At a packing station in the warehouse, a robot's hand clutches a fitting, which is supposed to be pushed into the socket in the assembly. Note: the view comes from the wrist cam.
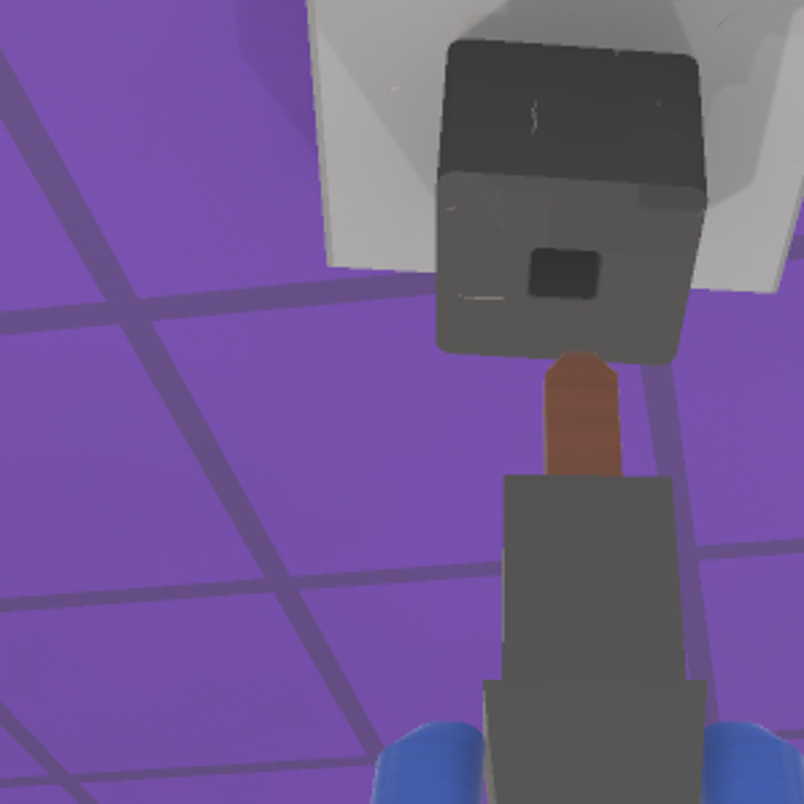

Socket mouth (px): (564, 275)
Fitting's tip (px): (578, 361)
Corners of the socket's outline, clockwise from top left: (532, 249), (601, 253), (595, 301), (528, 297)
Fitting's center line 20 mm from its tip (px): (587, 629)
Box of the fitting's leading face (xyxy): [562, 351, 595, 372]
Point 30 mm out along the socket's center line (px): (560, 645)
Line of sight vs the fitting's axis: 49°
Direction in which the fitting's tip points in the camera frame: [-0.03, -0.82, 0.57]
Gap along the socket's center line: 11 mm
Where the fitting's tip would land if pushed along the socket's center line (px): (579, 240)
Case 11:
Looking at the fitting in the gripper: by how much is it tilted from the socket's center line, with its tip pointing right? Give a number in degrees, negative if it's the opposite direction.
-1
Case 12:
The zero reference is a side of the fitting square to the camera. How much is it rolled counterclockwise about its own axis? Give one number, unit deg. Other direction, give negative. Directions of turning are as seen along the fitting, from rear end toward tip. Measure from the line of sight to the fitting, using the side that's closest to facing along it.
-4
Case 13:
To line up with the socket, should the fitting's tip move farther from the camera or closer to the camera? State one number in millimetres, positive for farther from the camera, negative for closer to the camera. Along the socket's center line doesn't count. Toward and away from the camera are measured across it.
+3
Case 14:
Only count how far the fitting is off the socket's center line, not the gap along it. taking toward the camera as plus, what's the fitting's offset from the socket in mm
+3 mm
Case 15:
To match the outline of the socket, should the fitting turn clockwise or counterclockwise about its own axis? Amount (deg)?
2° clockwise
